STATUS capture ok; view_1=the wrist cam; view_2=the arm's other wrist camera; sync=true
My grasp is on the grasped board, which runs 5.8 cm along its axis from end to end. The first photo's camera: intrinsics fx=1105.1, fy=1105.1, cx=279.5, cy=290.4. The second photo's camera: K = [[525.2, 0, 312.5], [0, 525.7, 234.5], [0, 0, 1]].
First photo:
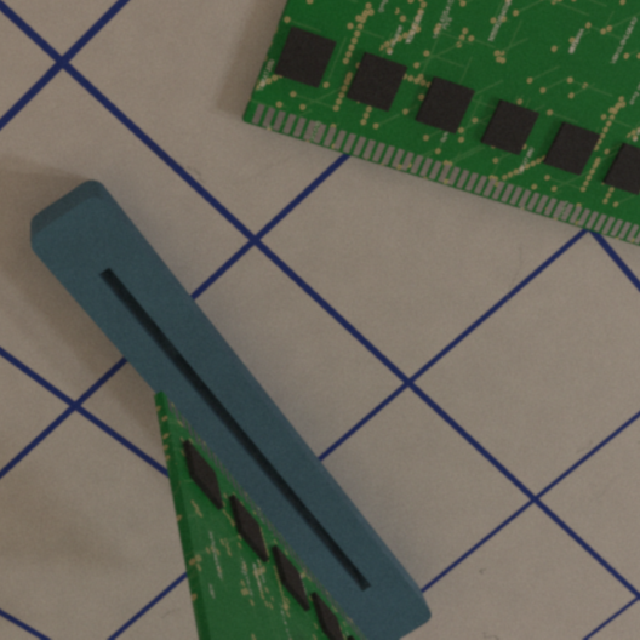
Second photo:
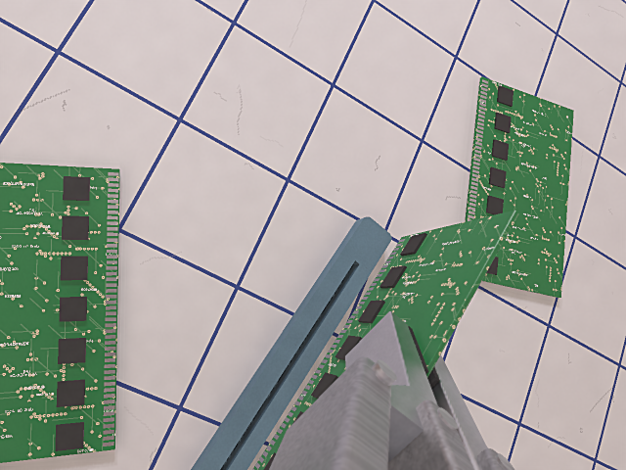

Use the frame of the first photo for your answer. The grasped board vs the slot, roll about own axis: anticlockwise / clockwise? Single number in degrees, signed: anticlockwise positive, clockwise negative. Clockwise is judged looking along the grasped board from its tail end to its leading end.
-1

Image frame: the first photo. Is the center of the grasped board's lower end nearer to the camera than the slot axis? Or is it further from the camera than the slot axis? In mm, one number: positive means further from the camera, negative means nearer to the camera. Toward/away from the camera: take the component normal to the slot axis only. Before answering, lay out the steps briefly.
The first photo: leading end at [302, 566], slot at [250, 447]
The second photo: leading end at [331, 349], slot at [290, 367]
Let g be the gap along the axis, d the offset away from the first photo's camera, and s the offset to the right in the first photo
s ≈ 2.5 mm
In the first photo it looks 23.6 mm out along the axis: 0.61 g + 0.79 d - 0.01 s = 23.6
In the second photo it looks -10.1 mm across the axis (down is positive): -0.85 d - 0.53 s = -10.1
Solving: g = 25.4 mm, d = 10.3 mm
Final answer: 10.3

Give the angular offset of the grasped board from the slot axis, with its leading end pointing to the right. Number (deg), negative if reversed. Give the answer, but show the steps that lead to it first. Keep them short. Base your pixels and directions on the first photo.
Leading end at [302, 566]
10 mm back along its center line: [314, 606]
If it were straight, that would be at [315, 604]
The difference has a component of 0.7 px to the left
At about 5.68 px/mm, that's 0.7 / 5.68 = 0.1 mm
Its tail end leans asin(0.1 / 10) = 1° that way, so its leading end points to the right
Final answer: 1

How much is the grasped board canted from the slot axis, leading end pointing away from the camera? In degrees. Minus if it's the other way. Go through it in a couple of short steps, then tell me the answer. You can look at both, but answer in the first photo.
If it were straight, the grasped board would be seen about 44° from end-on
It's seen about 45° from end-on
Its tail end leans 45 - 44 = 1° further from the camera, so its leading end points nearer to the camera
Final answer: -1
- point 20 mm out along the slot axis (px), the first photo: [270, 511]
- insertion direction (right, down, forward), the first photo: [-0.21, -0.46, 0.86]
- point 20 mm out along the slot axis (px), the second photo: [307, 373]
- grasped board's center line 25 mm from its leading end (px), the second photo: [365, 355]
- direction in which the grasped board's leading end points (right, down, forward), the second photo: [-0.37, 0.13, 0.92]
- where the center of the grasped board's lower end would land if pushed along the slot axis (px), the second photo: [306, 344]
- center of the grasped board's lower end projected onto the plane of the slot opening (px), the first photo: [274, 482]

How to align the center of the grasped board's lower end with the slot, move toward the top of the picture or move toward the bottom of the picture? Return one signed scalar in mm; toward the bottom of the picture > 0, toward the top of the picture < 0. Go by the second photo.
9.9

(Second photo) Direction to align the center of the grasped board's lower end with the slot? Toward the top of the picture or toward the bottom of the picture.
down
